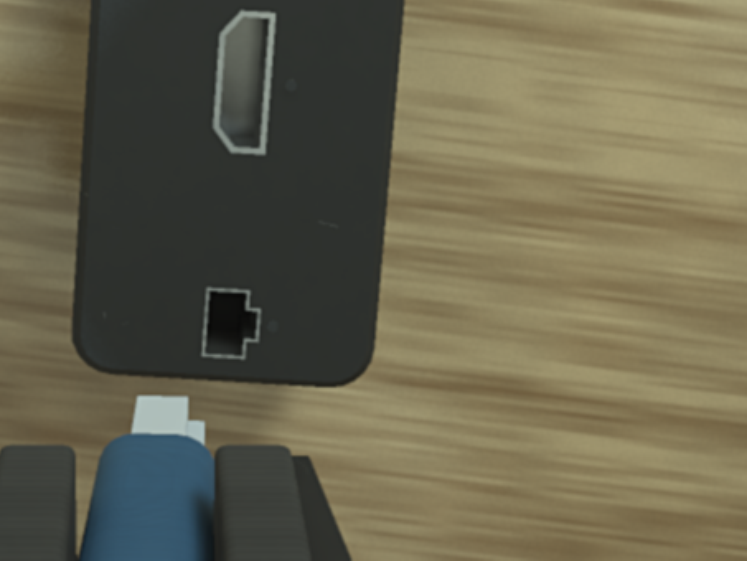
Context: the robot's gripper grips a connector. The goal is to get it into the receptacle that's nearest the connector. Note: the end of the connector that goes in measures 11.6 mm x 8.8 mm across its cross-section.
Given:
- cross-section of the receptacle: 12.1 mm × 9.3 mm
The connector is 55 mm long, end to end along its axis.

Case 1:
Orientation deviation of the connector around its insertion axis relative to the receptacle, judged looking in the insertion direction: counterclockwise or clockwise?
counterclockwise

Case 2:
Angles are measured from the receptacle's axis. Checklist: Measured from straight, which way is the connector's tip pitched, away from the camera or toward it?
The tip is pitched 2.0° toward the camera.

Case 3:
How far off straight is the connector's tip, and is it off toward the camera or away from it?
2.0°, toward the camera

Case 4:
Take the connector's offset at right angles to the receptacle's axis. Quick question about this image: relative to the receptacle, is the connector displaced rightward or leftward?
It's displaced leftward.

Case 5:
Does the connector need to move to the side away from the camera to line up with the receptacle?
Yes

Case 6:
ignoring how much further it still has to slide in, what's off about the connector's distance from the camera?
it's too close

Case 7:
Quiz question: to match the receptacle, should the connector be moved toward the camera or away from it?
Away from it

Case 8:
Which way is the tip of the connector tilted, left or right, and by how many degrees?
Right, 3.8 degrees
